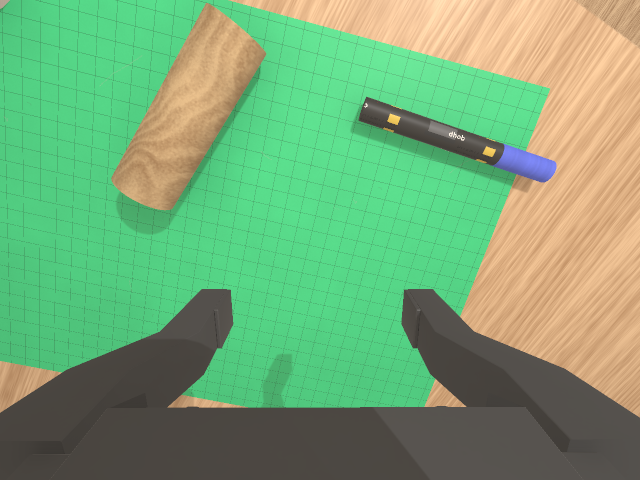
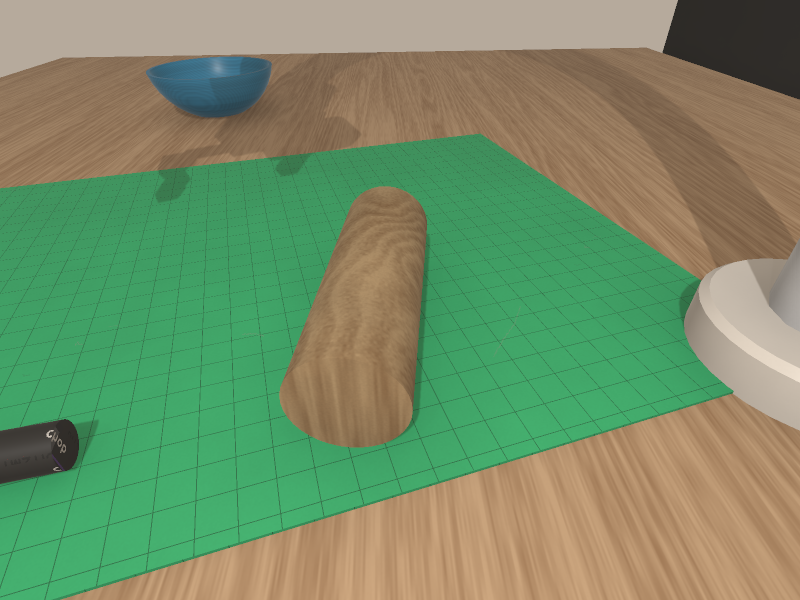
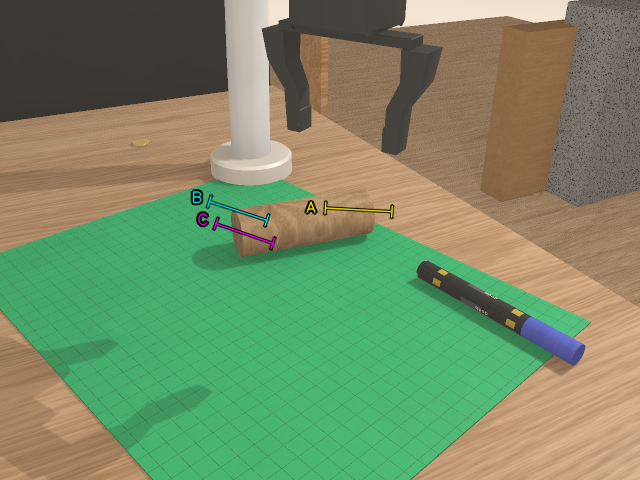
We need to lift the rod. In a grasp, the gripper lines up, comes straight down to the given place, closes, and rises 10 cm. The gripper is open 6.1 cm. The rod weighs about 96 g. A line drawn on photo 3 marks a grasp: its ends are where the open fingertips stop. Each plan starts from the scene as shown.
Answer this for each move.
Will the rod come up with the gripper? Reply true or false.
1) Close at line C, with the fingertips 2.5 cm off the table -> false
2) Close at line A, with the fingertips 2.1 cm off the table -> false
